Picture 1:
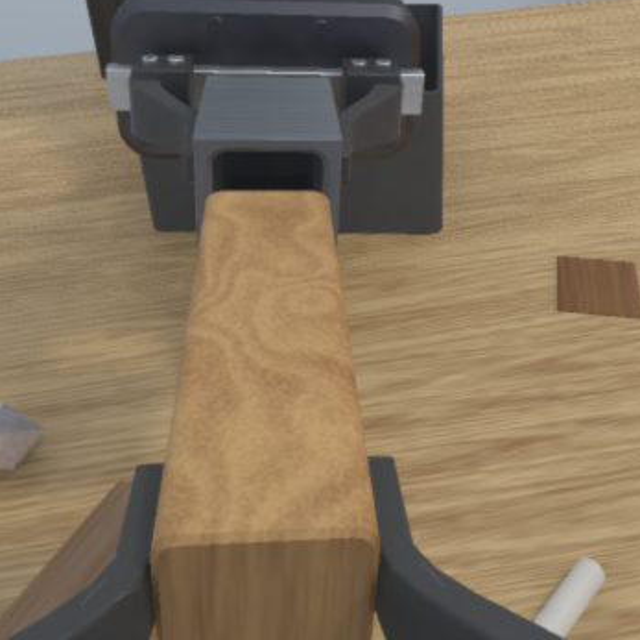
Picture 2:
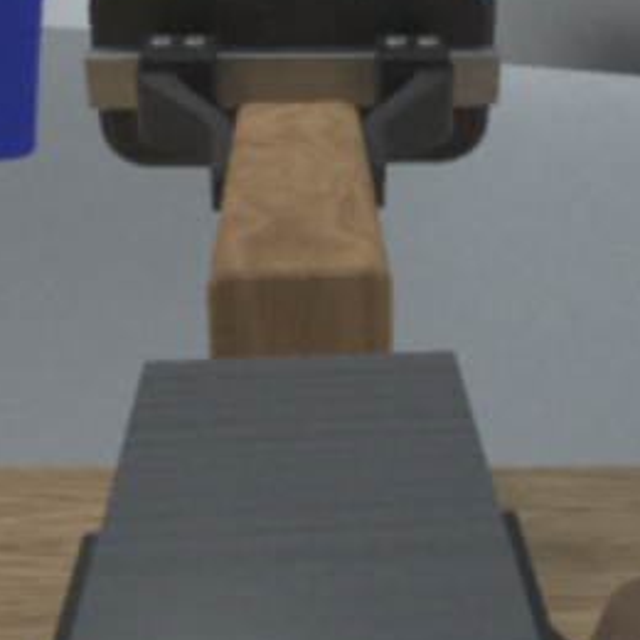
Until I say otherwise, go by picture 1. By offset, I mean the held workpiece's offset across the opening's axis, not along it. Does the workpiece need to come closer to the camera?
No.

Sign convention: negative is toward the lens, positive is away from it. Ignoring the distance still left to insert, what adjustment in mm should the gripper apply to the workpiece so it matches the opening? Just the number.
3.6

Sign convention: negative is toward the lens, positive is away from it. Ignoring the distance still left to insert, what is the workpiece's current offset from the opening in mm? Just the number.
-3.6
